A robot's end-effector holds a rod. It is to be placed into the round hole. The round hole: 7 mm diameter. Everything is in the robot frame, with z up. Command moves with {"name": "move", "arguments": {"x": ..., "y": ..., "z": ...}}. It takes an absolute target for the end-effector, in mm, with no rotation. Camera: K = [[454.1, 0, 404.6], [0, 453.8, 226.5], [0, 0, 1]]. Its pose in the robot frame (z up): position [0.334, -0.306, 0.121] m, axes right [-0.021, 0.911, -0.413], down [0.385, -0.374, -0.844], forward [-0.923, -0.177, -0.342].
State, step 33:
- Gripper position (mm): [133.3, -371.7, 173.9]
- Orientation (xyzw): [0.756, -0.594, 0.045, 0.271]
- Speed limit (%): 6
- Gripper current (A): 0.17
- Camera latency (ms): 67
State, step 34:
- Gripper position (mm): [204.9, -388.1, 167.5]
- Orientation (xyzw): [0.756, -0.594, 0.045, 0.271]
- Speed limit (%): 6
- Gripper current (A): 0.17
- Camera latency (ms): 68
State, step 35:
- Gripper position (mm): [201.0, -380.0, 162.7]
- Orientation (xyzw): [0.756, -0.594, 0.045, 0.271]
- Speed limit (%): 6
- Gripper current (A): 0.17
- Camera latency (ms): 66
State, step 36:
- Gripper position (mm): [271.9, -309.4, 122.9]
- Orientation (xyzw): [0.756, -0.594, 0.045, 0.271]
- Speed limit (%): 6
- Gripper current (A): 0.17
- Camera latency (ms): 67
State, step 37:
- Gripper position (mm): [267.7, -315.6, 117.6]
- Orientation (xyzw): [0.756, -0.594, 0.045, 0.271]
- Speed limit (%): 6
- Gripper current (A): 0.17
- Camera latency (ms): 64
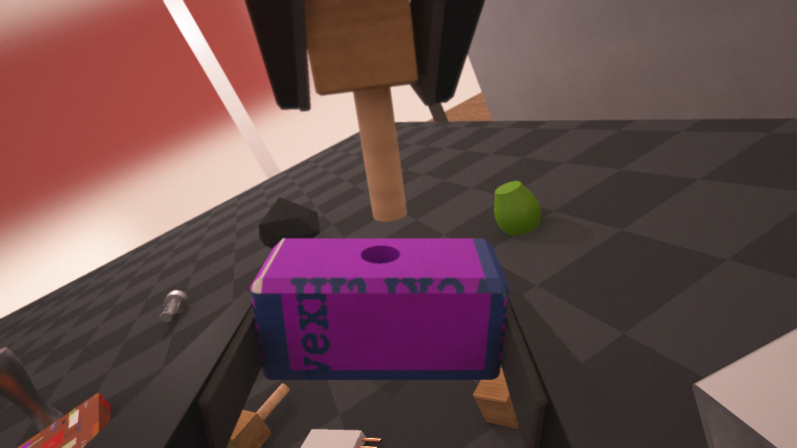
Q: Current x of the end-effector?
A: 267.7
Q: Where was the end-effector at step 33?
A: [133.3, -371.7, 173.9]
